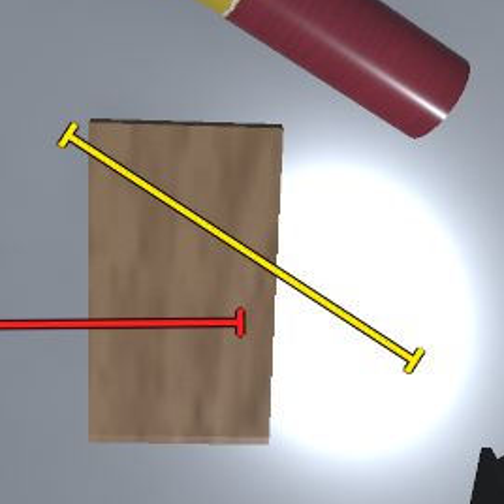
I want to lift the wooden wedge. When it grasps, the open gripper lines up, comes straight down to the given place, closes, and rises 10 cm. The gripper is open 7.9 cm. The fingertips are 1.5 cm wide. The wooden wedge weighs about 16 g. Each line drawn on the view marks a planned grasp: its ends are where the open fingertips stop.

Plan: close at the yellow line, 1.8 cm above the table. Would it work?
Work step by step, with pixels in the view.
Open fingertips: (68, 135) and (414, 360)
Way in: clear.
Between the pads: nothing. They close 0.5 cm short of it.
Answer: No.
